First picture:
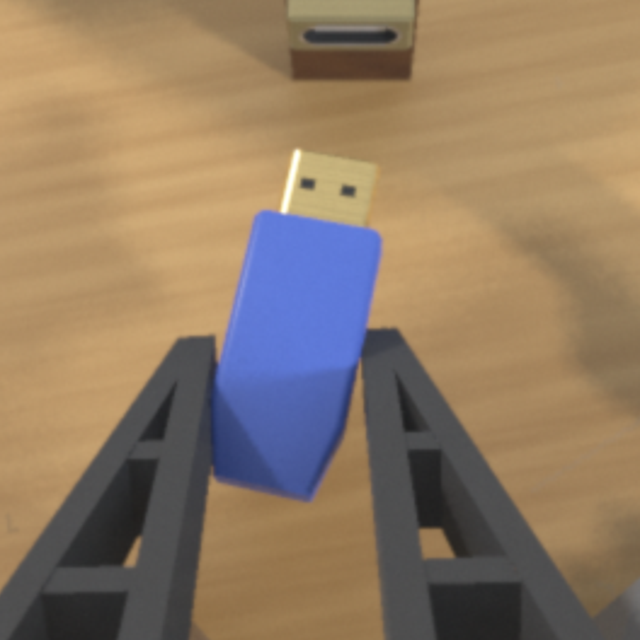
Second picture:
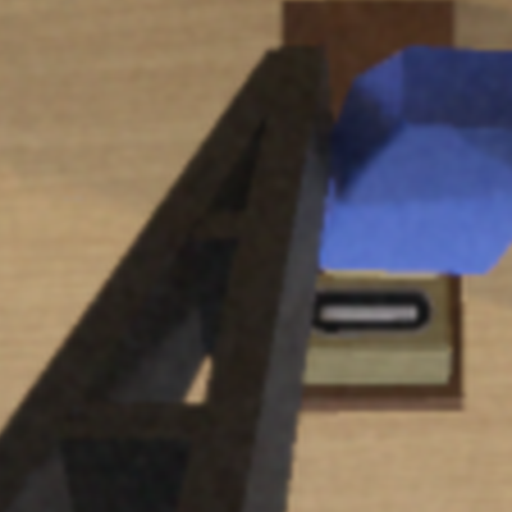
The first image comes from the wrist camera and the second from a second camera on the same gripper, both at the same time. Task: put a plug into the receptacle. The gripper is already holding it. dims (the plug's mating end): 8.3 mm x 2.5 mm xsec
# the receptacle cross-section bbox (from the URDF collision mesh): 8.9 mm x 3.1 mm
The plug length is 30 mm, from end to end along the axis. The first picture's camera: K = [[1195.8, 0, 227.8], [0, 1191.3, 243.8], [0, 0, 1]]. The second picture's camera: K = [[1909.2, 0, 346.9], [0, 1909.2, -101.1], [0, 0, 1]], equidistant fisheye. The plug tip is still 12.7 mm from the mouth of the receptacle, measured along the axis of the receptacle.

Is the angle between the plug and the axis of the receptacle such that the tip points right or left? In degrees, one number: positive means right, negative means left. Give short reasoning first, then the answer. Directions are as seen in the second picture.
Tip at (381, 260)
30 mm back along its center line: (481, 91)
If it were straight, that would be at (373, 86)
The difference has a component of 107.6 px right
At about 20.16 px/mm, that's 107.6 / 20.16 = 5.3 mm
Its back end leans asin(5.3 / 30) = 10° that way, so its tip points left
Answer: -10
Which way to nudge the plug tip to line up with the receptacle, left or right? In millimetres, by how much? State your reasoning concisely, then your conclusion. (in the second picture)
Tip at (381, 260), receptacle at (368, 311)
Gap along the axis ≈ 12.7 mm
Pushed straight in, it lands at (383, 311)
Its miss has a component of 15.3 px right
Scale that way ≈ 14.23 px/mm
Offset = 15.3 / 14.23 = 1.1 mm
Answer: Left, 1.1 mm
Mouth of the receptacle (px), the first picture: (350, 35)
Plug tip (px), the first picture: (335, 159)
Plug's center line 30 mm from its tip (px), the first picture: (263, 485)
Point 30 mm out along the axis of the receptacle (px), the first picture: (344, 344)
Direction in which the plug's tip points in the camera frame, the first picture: [0.23, -0.92, 0.31]
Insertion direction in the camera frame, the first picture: [0.05, -0.94, 0.33]
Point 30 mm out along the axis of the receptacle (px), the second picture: (357, 170)
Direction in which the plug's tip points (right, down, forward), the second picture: [-0.15, 0.45, 0.88]
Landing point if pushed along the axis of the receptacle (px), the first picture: (338, 35)
